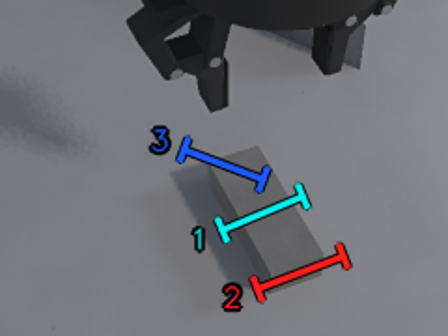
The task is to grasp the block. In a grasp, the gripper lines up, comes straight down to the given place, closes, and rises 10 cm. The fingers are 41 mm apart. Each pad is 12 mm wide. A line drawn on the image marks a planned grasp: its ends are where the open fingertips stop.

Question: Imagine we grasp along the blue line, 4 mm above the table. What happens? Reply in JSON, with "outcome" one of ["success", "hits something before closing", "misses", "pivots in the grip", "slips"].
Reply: {"outcome": "hits something before closing"}
